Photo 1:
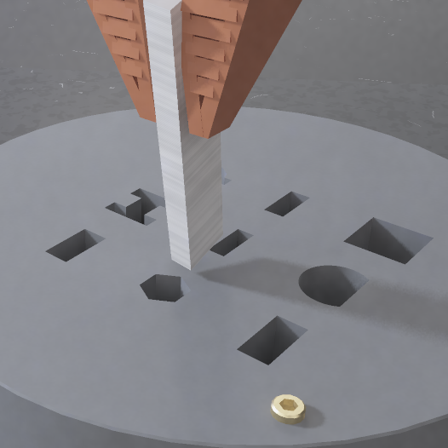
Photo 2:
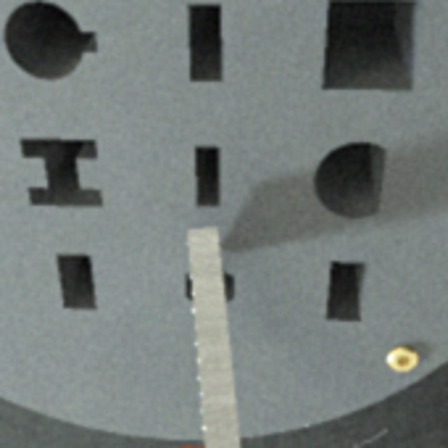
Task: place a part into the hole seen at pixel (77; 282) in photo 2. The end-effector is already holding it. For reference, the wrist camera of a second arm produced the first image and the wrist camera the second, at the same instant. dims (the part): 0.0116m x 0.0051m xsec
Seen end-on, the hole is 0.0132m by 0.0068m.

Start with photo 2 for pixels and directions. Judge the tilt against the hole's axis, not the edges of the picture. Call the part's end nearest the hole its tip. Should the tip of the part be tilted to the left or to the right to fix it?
The tip should be tilted to the right.

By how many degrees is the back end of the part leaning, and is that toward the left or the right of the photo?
13.5°, toward the right.

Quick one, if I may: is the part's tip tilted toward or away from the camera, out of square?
Toward

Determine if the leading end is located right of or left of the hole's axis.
Right

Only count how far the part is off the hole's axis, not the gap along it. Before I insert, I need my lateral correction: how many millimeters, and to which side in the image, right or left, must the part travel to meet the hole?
21.2 mm, left

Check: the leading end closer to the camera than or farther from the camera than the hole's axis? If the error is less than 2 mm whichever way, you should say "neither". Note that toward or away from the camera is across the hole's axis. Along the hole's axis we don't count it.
Closer

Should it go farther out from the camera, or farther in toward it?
Farther out from the camera, 18.2 mm.
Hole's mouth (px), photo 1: (75,244)
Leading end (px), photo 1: (197,247)
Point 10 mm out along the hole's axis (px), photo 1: (74,206)
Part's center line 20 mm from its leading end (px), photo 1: (193,185)
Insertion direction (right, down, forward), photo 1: [0.03, 0.85, 0.53]
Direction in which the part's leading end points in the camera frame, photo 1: [0.16, 0.61, 0.78]
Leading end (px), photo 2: (203,248)
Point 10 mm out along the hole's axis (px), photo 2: (65,314)
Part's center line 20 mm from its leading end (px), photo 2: (212,344)
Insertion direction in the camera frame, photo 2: [0.08, -0.59, 0.80]
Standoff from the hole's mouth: 4.2 mm
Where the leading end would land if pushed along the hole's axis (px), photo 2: (205,235)
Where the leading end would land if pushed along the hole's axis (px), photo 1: (196,263)

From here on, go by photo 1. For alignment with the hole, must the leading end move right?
No

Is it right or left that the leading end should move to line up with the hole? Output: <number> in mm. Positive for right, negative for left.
-27.0
